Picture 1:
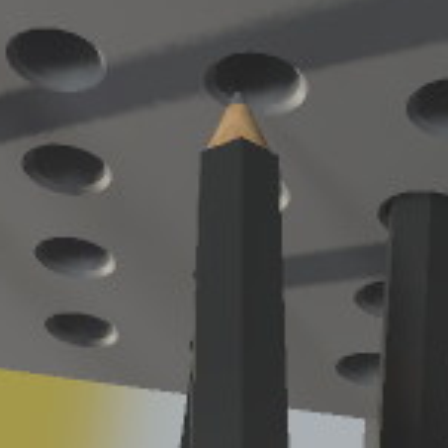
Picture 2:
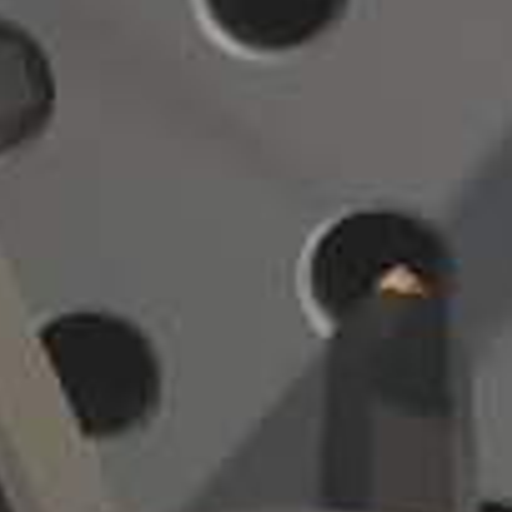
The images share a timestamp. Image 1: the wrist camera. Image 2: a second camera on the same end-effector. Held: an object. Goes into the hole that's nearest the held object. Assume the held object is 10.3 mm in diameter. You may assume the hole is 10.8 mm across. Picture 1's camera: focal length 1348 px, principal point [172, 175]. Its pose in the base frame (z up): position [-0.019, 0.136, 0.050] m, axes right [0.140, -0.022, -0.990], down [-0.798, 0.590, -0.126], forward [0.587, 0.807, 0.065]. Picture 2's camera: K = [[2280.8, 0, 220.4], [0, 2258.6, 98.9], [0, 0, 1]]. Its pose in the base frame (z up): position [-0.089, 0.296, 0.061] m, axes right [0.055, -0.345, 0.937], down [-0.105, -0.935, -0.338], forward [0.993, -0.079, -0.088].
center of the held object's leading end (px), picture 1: [238, 95]
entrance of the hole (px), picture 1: [255, 85]
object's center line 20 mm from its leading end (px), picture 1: [238, 207]
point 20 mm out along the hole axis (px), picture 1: [237, 222]
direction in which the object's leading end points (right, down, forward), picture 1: [0.04, -0.67, 0.74]
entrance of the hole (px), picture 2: [376, 278]
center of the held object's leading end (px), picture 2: [399, 271]
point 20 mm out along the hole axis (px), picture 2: [374, 315]
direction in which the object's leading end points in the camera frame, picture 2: [0.07, -0.33, 0.94]
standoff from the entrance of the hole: 1.8 mm
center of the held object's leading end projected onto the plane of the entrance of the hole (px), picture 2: [399, 268]
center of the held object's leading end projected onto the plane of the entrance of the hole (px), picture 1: [240, 83]

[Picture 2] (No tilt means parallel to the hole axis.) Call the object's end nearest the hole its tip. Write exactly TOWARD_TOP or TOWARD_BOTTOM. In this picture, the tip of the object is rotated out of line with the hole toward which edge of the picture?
TOWARD_TOP

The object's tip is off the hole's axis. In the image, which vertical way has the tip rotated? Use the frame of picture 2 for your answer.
Up

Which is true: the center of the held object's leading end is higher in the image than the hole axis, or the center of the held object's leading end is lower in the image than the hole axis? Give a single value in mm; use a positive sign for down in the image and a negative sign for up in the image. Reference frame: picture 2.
-0.8

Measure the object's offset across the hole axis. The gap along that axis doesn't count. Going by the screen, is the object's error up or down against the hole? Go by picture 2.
The error is up on the screen.
